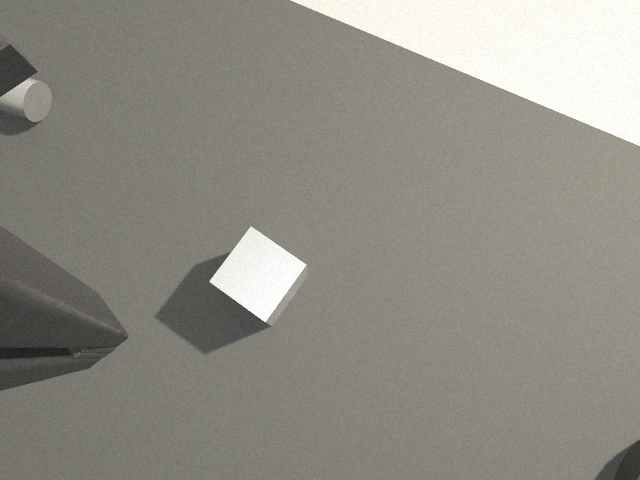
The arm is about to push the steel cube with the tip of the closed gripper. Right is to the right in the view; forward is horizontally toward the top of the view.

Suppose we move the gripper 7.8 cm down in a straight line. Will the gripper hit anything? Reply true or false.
false
